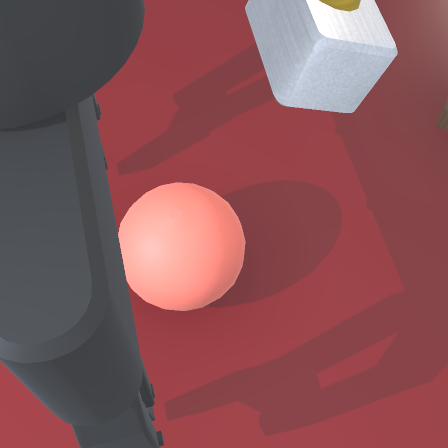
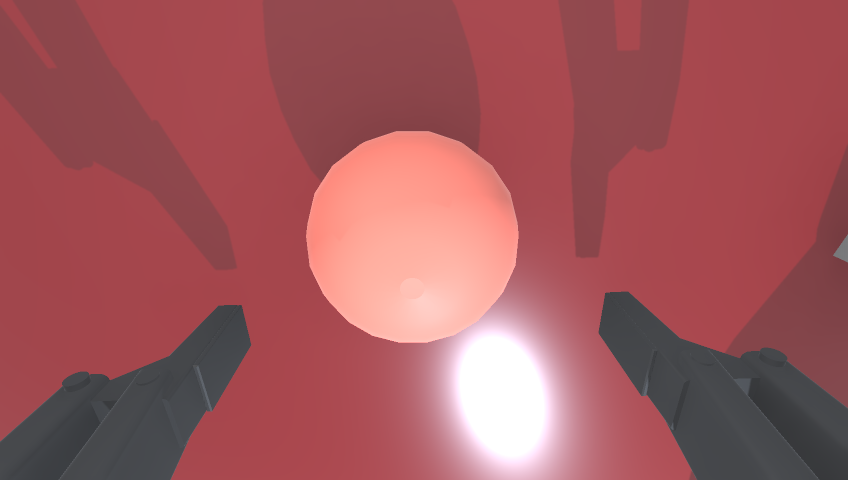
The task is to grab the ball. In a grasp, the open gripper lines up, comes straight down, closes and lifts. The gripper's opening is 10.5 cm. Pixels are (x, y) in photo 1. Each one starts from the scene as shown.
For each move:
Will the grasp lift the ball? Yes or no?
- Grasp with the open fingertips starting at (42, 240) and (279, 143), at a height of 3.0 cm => No
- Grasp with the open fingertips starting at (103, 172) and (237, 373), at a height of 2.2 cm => Yes
